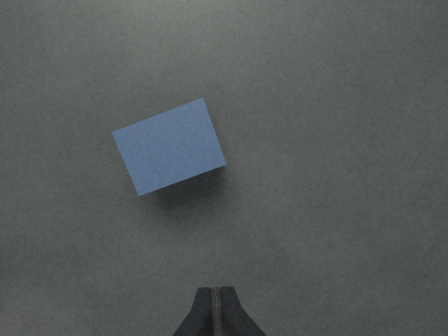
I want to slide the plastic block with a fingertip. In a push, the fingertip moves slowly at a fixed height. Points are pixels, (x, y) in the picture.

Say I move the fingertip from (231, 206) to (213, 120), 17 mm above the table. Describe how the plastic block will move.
It slides, and turns counterclockwise by about 50° (seen from above).

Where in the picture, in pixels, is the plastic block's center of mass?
(173, 144)

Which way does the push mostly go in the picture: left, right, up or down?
up
